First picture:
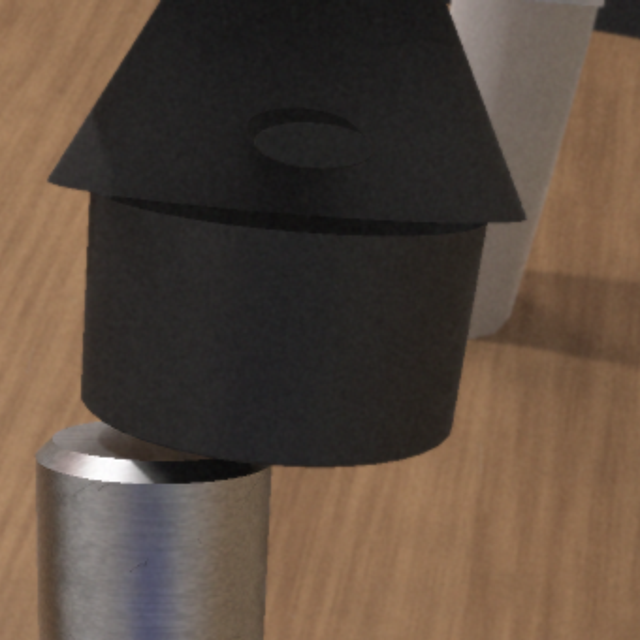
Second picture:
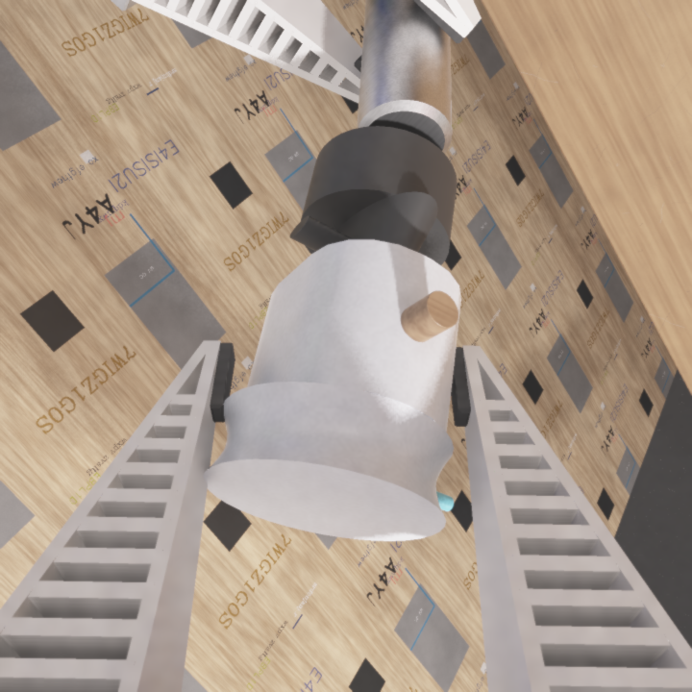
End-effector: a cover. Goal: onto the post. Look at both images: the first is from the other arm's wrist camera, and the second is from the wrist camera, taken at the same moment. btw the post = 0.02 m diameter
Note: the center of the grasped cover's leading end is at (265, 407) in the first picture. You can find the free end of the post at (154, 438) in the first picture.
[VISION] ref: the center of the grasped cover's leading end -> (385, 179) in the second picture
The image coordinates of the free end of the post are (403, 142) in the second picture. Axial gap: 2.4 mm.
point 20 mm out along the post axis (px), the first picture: (158, 186)
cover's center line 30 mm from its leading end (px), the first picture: (307, 15)
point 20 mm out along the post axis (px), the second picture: (401, 218)
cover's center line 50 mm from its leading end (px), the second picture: (346, 382)
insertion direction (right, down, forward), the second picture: [0.06, -0.88, 0.47]
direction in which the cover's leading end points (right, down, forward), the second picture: [0.17, -0.86, 0.47]
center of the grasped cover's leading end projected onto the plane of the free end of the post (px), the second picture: (385, 171)
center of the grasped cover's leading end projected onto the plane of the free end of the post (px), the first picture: (264, 436)
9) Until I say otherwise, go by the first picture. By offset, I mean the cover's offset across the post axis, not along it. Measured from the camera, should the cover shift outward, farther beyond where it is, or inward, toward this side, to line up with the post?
Inward
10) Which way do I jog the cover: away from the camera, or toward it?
toward
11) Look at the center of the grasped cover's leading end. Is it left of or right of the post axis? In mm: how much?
right, 9 mm
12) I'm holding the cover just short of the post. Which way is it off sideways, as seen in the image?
Right.
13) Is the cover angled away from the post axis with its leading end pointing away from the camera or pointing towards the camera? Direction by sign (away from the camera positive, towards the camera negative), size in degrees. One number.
5.6
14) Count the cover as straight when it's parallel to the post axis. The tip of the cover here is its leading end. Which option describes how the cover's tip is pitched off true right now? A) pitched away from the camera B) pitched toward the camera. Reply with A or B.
A
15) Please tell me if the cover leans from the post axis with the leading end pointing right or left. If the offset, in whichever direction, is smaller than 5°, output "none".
none
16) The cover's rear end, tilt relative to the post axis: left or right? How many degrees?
right, 3.3°
